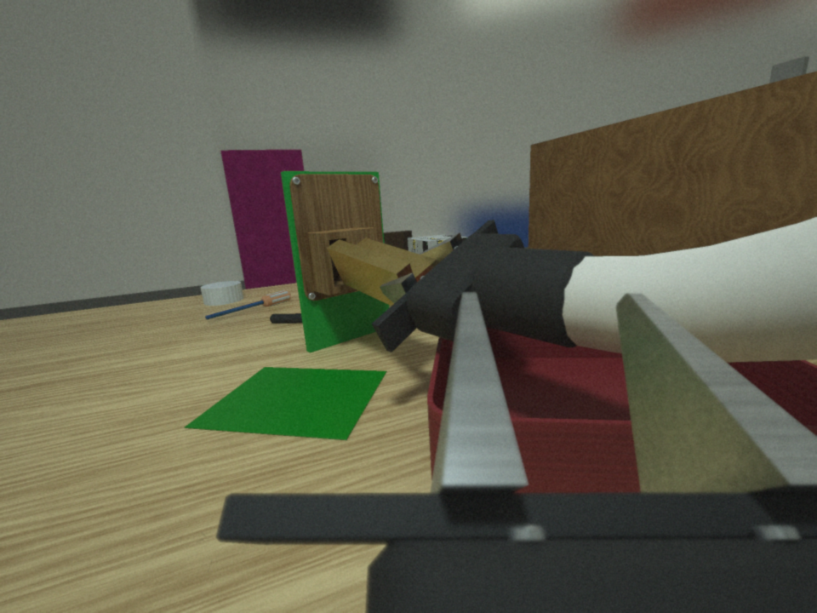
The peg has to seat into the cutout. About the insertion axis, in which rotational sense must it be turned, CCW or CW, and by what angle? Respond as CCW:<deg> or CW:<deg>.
CW:25
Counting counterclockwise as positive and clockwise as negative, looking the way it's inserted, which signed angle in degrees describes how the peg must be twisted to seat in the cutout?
-25°
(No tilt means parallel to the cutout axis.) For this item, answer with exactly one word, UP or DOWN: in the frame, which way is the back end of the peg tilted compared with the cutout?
DOWN
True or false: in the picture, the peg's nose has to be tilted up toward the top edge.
False
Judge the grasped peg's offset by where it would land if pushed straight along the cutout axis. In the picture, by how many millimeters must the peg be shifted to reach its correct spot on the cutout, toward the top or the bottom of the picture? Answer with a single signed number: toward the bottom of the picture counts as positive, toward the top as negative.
+5.2 mm
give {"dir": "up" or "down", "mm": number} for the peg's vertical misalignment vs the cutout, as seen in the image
{"dir": "up", "mm": 5.2}
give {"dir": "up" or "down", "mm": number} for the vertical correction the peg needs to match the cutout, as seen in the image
{"dir": "down", "mm": 5.2}
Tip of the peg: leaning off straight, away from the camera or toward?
Toward
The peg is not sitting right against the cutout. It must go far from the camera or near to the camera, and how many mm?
Far from the camera, by 7.1 mm.
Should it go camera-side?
No.
